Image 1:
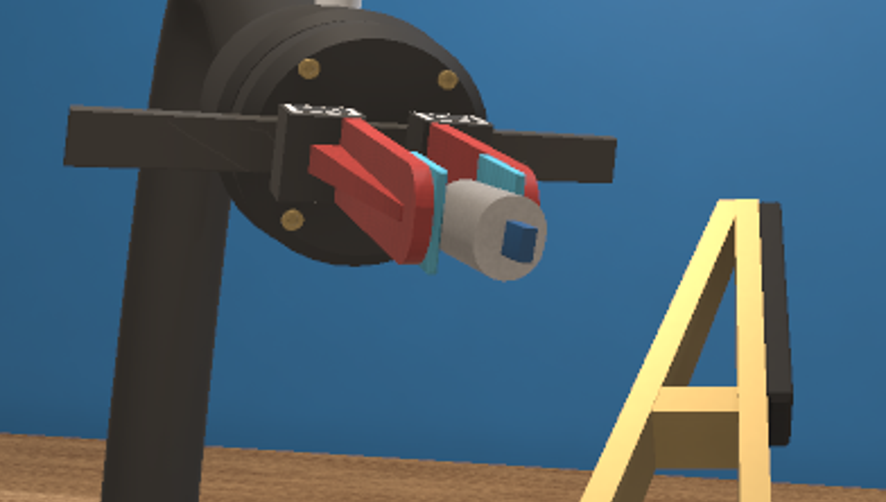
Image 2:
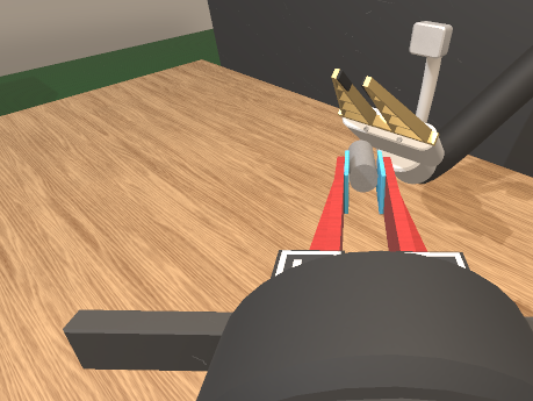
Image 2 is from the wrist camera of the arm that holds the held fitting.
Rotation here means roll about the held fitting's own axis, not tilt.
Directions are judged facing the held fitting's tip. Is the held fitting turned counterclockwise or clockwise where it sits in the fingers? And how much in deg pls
clockwise, 4.9 degrees
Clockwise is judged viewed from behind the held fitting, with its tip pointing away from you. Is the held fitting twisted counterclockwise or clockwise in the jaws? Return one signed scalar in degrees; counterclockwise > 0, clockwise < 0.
4.9
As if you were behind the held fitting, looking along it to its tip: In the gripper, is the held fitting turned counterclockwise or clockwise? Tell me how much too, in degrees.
counterclockwise, 4.9 degrees
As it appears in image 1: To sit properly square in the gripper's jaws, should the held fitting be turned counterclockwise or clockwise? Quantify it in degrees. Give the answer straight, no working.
counterclockwise, 4.9 degrees
